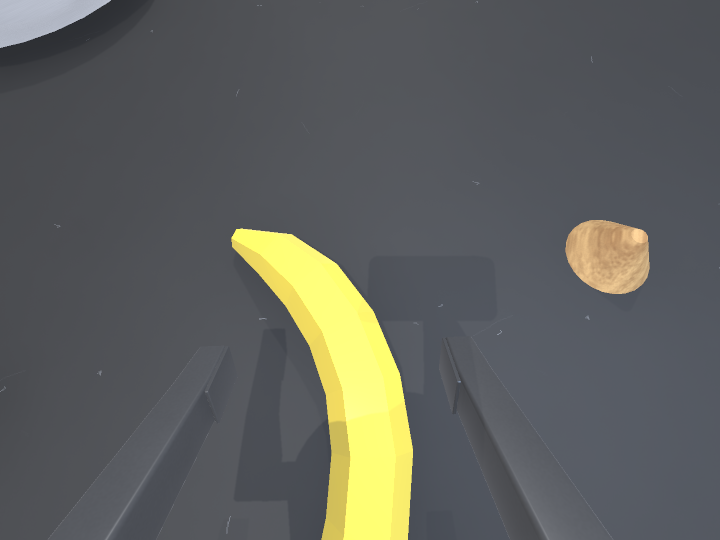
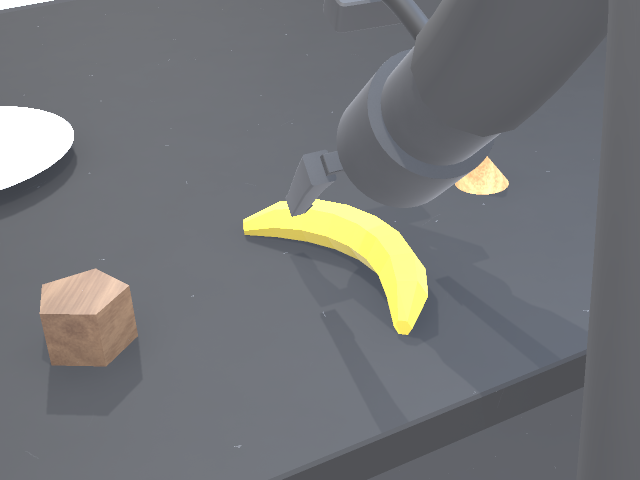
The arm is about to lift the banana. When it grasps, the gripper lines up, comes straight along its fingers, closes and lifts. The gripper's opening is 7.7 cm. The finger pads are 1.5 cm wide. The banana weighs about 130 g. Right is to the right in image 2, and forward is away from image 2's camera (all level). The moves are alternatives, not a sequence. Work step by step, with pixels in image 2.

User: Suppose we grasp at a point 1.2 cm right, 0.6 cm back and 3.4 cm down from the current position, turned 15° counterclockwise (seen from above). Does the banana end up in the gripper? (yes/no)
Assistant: Open fingertips: (329, 253) and (405, 218)
Their height above the table: 1.9 cm
Way in: clear.
The fingers overlap it by 2.7 cm from their tips.
Width at the pads: 3.6 cm
Once gripped, the pads press on it about 15° from head-on.
Weight: about 130 g
Center of mass: (355, 245)
The pads can hold that.
Answer: yes

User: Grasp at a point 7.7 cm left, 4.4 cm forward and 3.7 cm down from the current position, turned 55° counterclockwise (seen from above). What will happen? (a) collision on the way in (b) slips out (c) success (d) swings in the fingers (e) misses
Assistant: Open fingertips: (241, 236) and (265, 192)
Their height above the table: 1.7 cm
Way in: clear.
The fingers overlap it by 2.2 cm from their tips.
They meet a corner or a slope.
That's too steep for friction to hold.
Answer: b

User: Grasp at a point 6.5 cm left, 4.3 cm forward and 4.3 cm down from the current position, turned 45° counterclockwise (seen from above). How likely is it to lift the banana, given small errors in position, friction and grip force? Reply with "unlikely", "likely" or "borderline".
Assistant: Open fingertips: (250, 243) and (288, 200)
Their height above the table: 1.0 cm
Way in: clear.
The fingers overlap it by 3.9 cm from their tips.
Width at the pads: 2.9 cm
Once gripped, the pads press on it about 10° from head-on.
Weight: about 130 g
Center of mass: (355, 245)
The pads can hold that.
Answer: likely

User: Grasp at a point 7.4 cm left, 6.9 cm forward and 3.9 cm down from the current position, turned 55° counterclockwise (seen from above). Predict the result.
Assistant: Open fingertips: (248, 224) and (270, 182)
Their height above the table: 1.5 cm
Way in: clear.
The fingers overlap it by 2.5 cm from their tips.
They meet a corner or a slope.
That's too steep for friction to hold.
Answer: It slips out of the fingers as they lift.
